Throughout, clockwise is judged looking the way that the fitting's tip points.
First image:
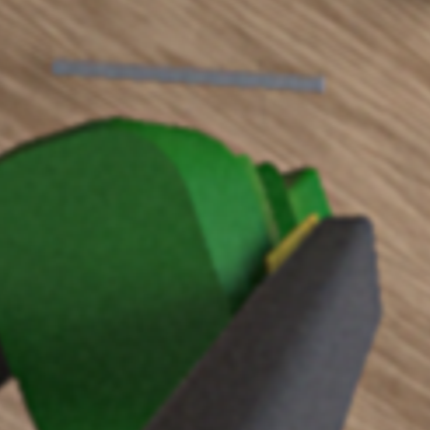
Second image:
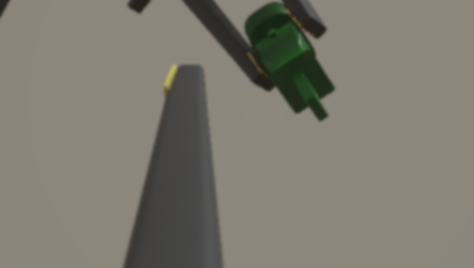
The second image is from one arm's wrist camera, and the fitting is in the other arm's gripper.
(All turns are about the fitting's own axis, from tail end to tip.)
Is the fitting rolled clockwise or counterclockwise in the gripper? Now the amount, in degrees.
Counterclockwise, 17°
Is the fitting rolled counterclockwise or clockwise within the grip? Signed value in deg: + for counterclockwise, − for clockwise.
+17
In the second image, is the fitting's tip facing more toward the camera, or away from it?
Toward
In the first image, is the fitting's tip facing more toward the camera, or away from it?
Away
